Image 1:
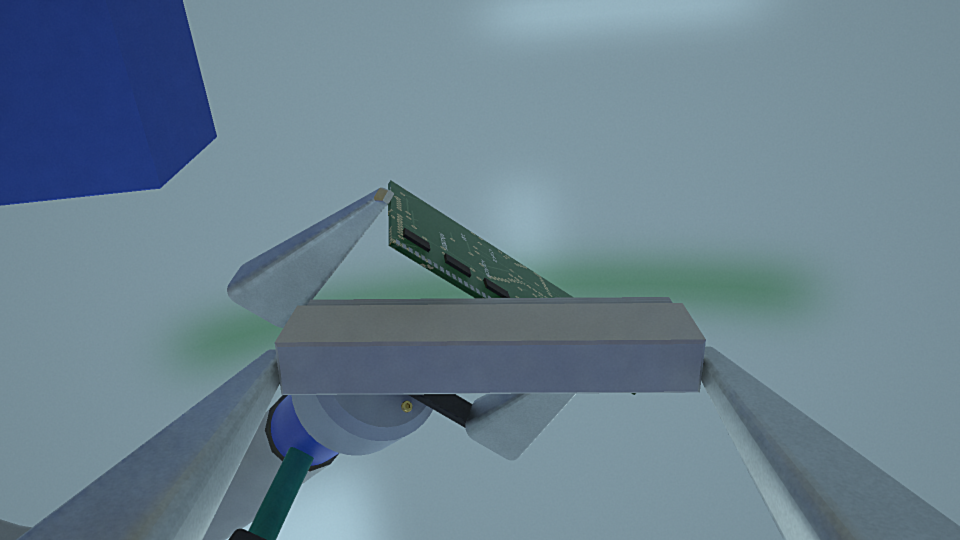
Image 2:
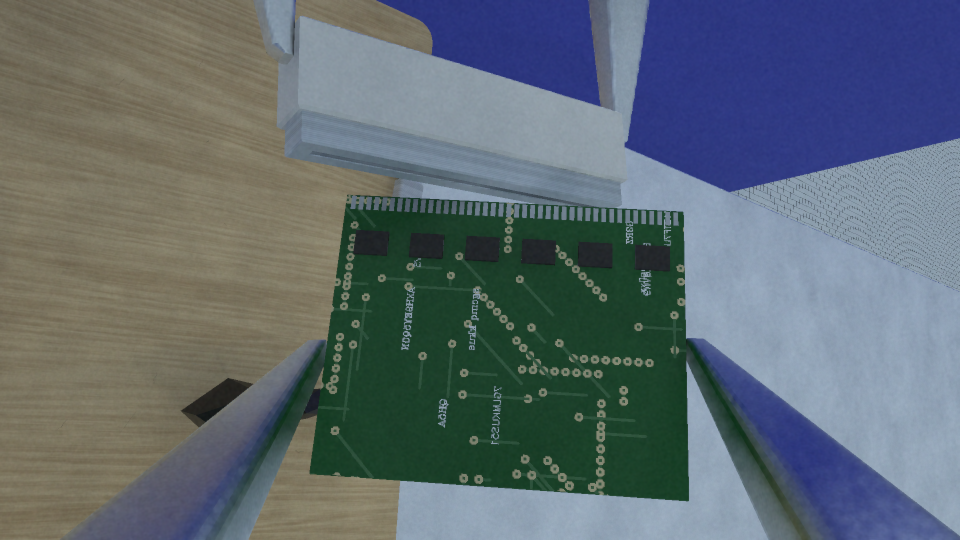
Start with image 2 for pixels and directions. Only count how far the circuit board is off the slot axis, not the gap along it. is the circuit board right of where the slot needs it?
yes
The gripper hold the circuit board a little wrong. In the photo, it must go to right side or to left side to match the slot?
Left side
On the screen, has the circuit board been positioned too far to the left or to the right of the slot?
It has been positioned too far to the right.
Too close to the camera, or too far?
Too far.
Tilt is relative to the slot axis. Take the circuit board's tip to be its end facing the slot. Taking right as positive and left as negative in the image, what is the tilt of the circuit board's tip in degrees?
6°
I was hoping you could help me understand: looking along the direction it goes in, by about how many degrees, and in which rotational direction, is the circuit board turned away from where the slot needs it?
36° counterclockwise
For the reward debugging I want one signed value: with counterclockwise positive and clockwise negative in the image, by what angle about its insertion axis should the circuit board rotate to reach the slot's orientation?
-36°
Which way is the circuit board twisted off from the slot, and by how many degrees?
Counterclockwise, 36°
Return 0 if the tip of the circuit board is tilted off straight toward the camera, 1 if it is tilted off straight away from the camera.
1
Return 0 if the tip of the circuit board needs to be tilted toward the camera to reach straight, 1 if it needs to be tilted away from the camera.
0
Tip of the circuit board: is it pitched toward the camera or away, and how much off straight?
Away, 5°
